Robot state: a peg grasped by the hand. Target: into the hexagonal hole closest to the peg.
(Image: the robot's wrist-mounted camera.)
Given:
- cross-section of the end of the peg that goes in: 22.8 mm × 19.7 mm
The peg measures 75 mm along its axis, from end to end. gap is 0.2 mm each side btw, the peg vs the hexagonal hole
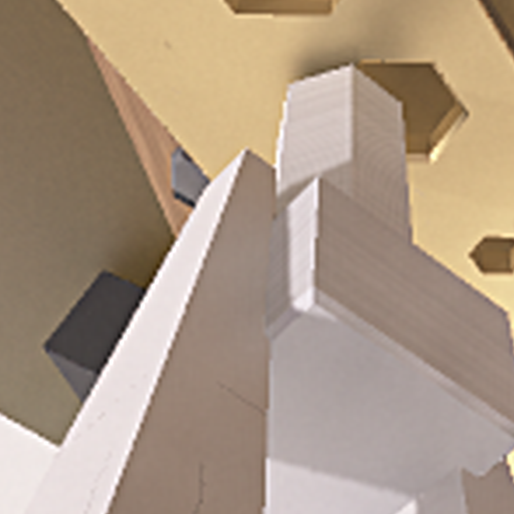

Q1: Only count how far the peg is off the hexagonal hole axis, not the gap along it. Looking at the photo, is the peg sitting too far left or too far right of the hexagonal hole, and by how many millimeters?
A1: Too far left, 10 mm
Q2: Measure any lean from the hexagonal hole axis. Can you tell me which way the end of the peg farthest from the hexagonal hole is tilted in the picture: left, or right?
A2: Right
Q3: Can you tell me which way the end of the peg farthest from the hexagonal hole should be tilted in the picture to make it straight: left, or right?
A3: Left
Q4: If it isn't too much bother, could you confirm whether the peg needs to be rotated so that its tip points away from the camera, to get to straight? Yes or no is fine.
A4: No
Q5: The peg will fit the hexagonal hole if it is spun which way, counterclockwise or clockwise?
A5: clockwise
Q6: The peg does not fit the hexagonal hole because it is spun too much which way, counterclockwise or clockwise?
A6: counterclockwise
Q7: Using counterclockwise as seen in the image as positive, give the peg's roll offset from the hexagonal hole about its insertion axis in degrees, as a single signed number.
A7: 18
